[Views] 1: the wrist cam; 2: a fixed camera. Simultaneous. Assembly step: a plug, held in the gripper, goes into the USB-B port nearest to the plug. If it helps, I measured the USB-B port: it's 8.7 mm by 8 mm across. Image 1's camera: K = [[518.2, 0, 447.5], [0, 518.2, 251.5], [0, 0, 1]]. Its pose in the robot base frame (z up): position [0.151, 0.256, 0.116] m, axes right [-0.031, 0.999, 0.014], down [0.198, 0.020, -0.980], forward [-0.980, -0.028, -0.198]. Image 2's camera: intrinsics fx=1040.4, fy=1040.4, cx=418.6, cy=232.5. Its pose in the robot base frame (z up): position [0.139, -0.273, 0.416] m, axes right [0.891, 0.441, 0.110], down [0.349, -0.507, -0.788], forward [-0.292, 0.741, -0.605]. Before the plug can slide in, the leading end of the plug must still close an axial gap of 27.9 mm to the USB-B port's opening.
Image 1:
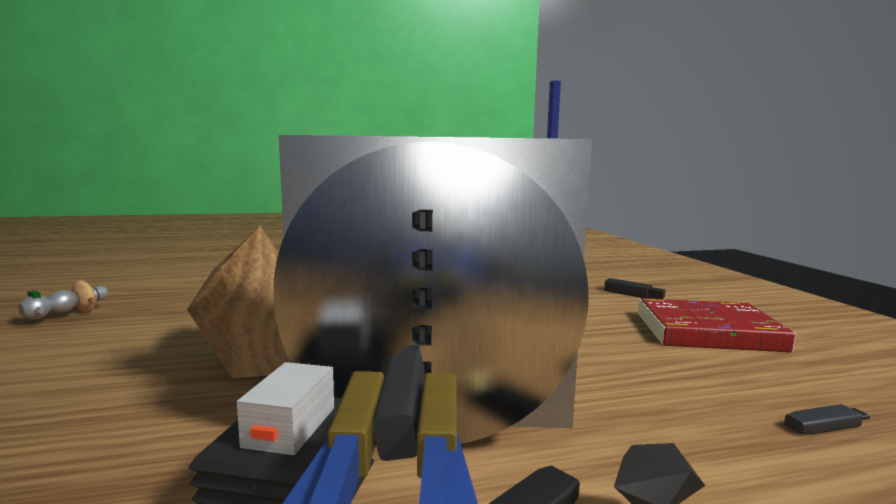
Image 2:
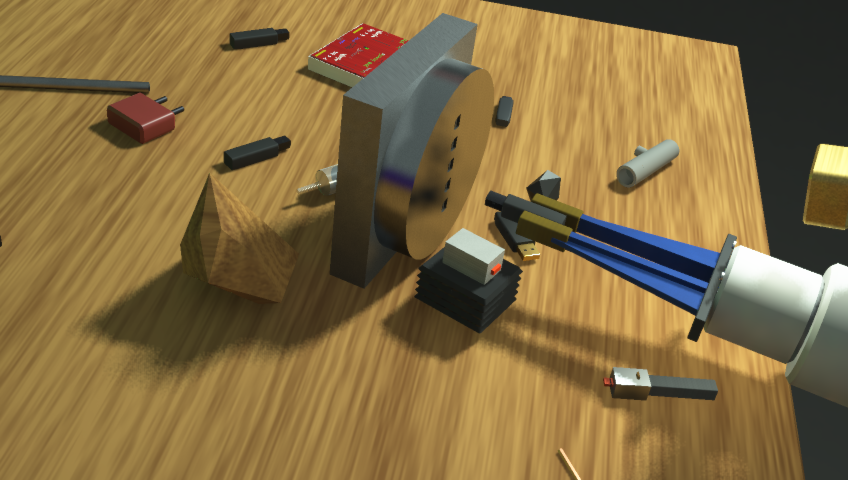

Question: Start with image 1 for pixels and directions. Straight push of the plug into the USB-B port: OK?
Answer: No. Turn the plug 9° clockwise, as seen from its back end. Shift the plug 2.1 mm to the right and 2.4 mm away from the viewer. Then guide it straight in.
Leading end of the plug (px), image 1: [411, 355]
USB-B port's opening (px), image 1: [421, 335]
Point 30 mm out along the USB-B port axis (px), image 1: [414, 365]
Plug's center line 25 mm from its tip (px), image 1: [404, 390]
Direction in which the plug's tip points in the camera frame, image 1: [0.01, -0.23, 0.97]
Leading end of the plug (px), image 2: [487, 198]
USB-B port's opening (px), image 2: [447, 185]
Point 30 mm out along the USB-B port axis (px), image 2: [490, 201]
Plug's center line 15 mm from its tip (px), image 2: [509, 206]
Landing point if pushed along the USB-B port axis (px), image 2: [447, 183]
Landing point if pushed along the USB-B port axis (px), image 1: [418, 328]

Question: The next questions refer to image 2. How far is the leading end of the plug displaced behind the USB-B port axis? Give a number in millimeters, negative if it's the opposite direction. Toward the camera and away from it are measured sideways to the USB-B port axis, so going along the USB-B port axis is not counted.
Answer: -2.9

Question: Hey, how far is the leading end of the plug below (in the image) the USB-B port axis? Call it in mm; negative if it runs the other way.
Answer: -1.4

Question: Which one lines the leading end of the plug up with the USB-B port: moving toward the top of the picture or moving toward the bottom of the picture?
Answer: Down
